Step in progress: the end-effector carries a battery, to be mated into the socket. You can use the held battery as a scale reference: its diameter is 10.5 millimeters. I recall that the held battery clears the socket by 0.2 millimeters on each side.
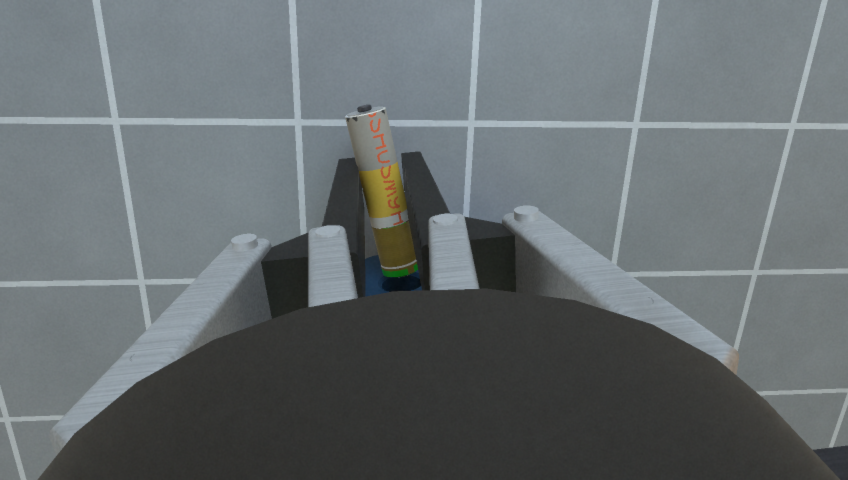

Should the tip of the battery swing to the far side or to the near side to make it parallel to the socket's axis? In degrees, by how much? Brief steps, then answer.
If it were straight, the battery would be seen about 64° from end-on
It's seen about 69° from end-on
Its tail end leans 69 - 64 = 5° to the far side, so its tip points to the near side
So: Far side, 5°
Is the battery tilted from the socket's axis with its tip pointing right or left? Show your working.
Tip at x=401, y=270
30 mm back along its center line: x=377, y=164
If it were straight, that would be at x=391, y=165
The difference has a component of 14.3 px left
At about 3.9 px/mm, that's 14.3 / 3.9 = 3.7 mm
Its tail end leans asin(3.7 / 30) = 7° that way, so its tip points right
So: Right
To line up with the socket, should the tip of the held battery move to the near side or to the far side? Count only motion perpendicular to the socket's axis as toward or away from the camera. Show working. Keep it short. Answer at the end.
Tip at x=401, y=270, socket at x=401, y=281
Gap along the axis ≈ 2.1 mm
Pushed straight in, it lands at x=402, y=277
Its miss has a component of 3.7 px to the far side
Scale that way ≈ 1.65 px/mm
Offset = 3.7 / 1.65 = 2.2 mm
So: Near side
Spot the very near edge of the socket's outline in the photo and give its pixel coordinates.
x=402, y=290
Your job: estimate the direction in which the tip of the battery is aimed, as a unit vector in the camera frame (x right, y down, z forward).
[0.20, 0.93, 0.31]
